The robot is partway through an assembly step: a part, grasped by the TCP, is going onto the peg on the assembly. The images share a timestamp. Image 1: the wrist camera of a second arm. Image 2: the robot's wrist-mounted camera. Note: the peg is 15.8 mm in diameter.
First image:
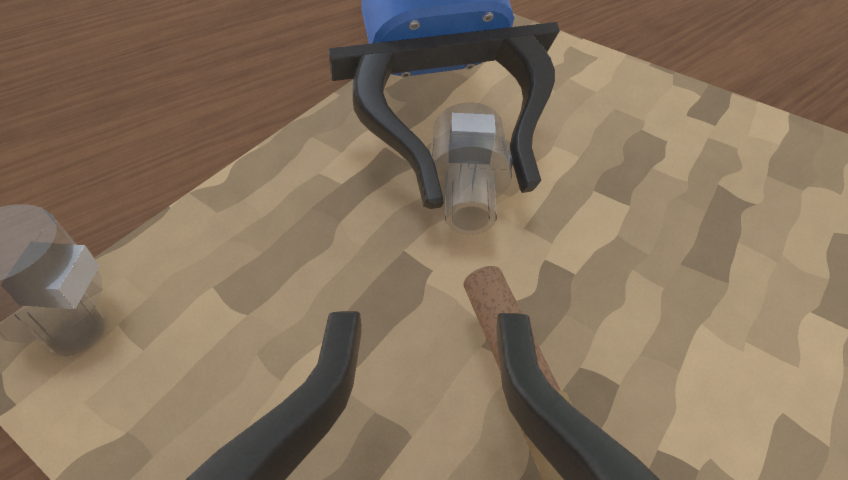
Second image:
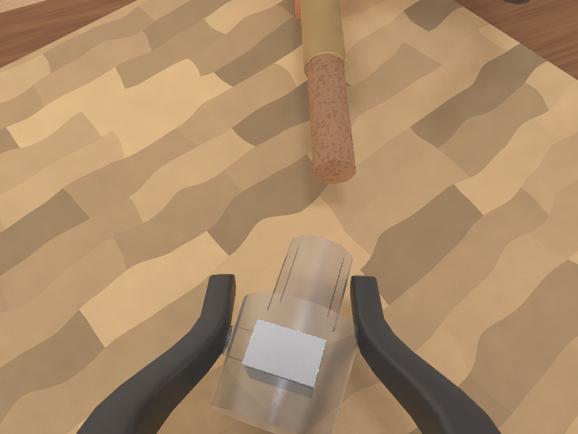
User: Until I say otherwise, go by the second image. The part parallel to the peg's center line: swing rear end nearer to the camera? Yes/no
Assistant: No
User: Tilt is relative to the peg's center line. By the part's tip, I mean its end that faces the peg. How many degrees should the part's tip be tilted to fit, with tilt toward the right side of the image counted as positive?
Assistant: -18°
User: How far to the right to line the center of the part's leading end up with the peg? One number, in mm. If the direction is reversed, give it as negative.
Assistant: 7.0
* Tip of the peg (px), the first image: (482, 279)
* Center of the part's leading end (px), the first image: (470, 218)
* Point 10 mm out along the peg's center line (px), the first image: (473, 259)
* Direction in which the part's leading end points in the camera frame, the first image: [-0.03, 0.79, -0.61]
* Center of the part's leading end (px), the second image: (321, 252)
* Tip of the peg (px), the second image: (334, 172)
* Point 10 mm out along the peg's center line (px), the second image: (336, 196)
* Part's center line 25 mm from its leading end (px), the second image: (300, 321)
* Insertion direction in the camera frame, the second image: [-0.03, -0.89, 0.46]
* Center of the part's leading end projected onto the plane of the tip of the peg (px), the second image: (315, 174)
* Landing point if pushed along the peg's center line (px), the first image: (498, 275)
